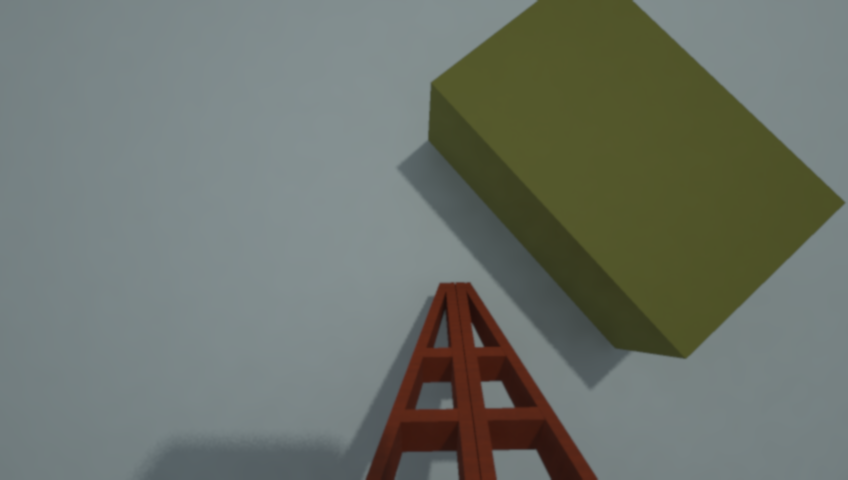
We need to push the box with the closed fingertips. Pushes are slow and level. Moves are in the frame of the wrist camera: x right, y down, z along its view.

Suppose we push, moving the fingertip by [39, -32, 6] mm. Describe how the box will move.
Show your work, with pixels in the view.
The push goes from [454, 291] to [588, 180].
In the view, it goes mostly right.
The center of mass is at [603, 166]. Projected to the push's height, it's at [589, 177].
The push's line passes through the center of mass.
Pushing right, through the center of mass, slides it with almost no turn.
Answer: It slides along with almost no turn.

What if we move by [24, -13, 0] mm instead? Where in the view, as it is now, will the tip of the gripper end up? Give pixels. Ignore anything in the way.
[540, 245]

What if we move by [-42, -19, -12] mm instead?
[287, 221]

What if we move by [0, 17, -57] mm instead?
[483, 460]
